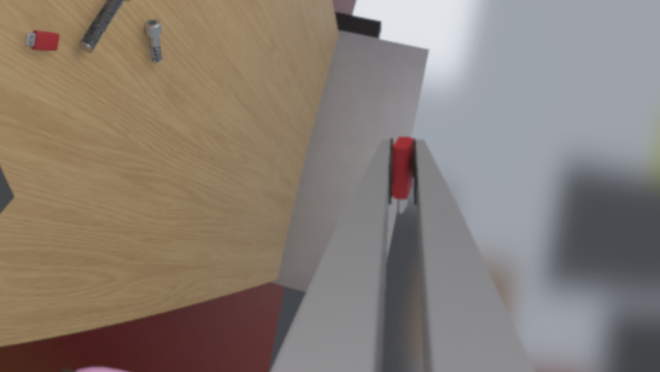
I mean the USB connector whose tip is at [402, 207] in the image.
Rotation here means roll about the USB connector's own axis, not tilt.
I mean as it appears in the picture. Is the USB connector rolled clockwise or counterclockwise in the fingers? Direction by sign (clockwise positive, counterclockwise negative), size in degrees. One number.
14
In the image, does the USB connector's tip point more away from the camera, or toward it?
away
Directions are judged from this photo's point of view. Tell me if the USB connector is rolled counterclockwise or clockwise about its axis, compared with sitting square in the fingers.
clockwise
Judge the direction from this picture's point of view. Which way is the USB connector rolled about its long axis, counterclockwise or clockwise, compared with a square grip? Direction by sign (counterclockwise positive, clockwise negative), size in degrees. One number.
-14
